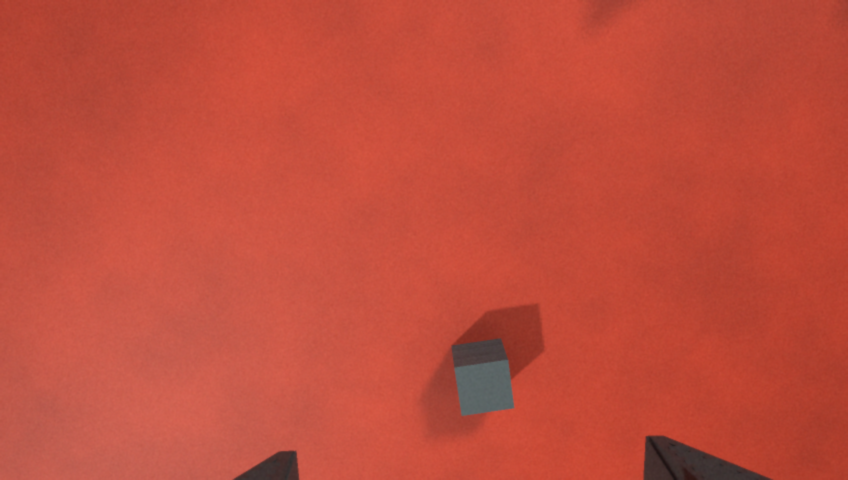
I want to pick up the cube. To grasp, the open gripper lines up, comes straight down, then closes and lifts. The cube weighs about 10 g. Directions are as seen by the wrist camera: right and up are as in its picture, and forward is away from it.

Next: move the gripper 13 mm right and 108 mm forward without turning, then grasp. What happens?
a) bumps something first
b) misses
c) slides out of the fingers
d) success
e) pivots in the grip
b
